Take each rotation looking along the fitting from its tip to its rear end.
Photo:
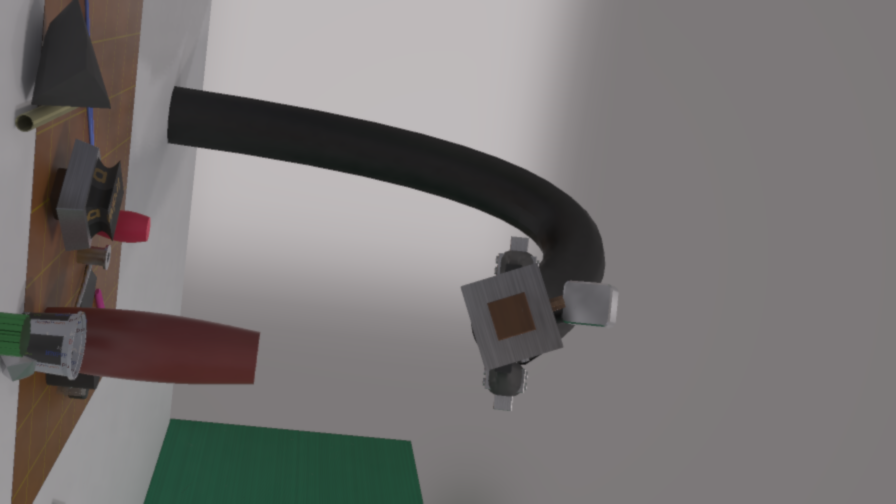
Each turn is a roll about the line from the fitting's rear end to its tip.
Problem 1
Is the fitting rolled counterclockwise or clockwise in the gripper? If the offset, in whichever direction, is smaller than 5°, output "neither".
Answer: counterclockwise
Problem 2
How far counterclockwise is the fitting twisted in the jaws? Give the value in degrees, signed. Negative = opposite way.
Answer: +23
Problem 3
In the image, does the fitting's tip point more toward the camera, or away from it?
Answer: toward
